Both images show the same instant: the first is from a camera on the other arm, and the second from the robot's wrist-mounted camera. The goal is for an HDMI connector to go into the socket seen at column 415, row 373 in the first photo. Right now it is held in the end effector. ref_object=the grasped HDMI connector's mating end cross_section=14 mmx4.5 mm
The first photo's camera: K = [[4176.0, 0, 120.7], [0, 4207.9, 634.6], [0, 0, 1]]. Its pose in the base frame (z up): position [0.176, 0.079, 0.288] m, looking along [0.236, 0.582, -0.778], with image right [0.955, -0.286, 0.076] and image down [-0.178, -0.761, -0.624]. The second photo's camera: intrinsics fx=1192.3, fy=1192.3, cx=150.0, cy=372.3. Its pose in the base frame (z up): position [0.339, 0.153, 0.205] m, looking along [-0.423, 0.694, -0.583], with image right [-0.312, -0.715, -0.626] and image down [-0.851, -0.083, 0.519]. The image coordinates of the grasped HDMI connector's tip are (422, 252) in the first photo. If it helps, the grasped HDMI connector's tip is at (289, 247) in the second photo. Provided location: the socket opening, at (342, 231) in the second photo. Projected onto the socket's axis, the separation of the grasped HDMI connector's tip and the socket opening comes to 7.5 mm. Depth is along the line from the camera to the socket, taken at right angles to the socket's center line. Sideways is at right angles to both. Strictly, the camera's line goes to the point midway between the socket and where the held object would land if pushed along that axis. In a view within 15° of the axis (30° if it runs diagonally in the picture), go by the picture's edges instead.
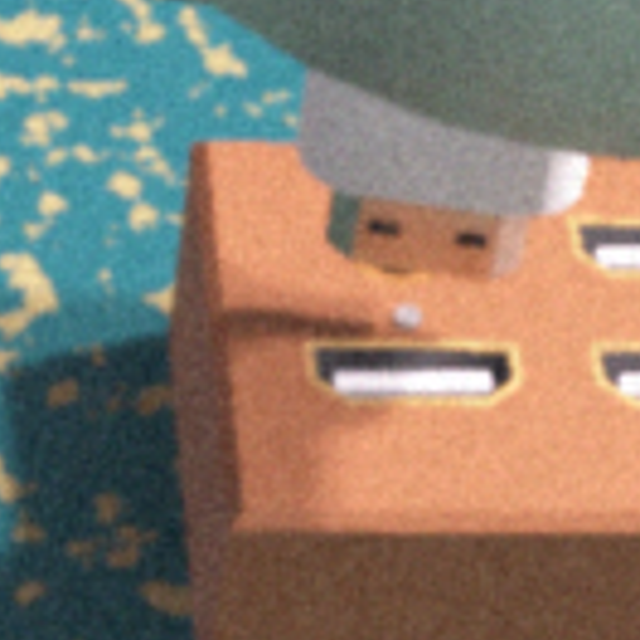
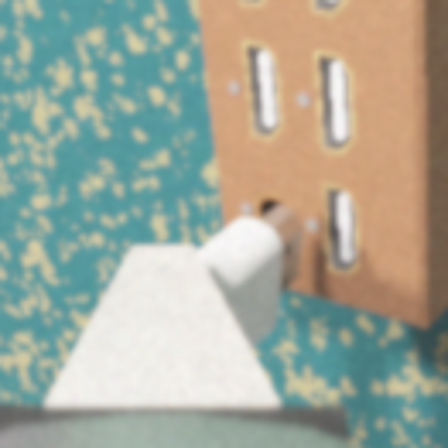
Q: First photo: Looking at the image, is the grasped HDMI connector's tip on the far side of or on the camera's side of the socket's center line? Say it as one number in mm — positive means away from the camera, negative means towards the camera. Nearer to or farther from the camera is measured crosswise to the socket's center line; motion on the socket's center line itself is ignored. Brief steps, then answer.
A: The first photo: tip at (422, 252), socket at (415, 373)
The second photo: tip at (289, 247), socket at (342, 231)
Let g be the gap along the axis, d the offset away from the first photo's camera, and s the offset to the right in the first photo
s ≈ -1.1 mm
In the first photo it looks 8.4 mm out along the axis: 0.68 g + 0.73 d = 8.4
In the second photo it looks -3.3 mm across the axis (down is positive): -0.86 d - 0.51 s = -3.3
Solving: g = 7.5 mm, d = 4.5 mm
Answer: 4.5
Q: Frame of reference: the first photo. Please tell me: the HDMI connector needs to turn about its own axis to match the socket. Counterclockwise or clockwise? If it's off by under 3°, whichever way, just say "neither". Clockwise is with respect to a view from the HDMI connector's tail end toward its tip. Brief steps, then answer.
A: Across its tip, its midline runs from (324, 238) to (520, 265)
Matched to the socket, that would run from (324, 251) to (519, 252)
So it's rolled about 10° clockwise
Answer: Counterclockwise
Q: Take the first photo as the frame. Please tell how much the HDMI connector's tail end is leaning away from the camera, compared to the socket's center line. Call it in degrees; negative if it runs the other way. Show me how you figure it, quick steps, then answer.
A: If it were straight, the HDMI connector would be seen about 45° from end-on
It's seen about 44° from end-on
Its tail end leans 45 - 44 = 1° towards the camera, so its tip points away from the camera
Answer: -1
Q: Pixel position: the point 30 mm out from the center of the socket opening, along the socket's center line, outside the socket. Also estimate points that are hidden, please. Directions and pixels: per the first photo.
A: (474, 65)
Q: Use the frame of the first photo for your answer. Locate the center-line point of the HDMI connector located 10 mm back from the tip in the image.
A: (440, 152)
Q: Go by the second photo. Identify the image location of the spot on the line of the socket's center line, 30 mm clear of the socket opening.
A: (227, 328)
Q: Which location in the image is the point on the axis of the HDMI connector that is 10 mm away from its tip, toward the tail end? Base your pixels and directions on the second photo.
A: (252, 278)
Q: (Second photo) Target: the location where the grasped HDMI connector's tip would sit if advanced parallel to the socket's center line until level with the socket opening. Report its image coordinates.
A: (316, 225)
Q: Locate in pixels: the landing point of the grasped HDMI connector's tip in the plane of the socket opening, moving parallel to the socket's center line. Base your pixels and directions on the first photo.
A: (408, 325)
